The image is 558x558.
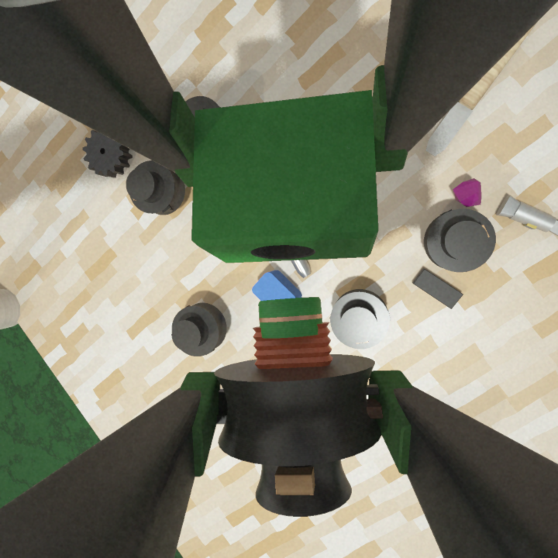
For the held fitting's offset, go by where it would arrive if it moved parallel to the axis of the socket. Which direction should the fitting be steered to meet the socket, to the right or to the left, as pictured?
It should be steered to the left.
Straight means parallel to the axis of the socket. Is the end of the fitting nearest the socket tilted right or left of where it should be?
left
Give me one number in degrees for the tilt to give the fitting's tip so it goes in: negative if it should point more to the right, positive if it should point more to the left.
-4°
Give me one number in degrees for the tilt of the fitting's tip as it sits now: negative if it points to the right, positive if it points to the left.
+4°
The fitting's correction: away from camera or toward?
Away from the camera.
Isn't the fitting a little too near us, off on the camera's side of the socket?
Yes
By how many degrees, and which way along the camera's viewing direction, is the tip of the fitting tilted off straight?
4° toward the camera
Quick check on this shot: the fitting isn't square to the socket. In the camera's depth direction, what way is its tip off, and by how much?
Toward the camera, 4°
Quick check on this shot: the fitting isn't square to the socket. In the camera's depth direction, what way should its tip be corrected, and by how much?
Away from the camera, 4°
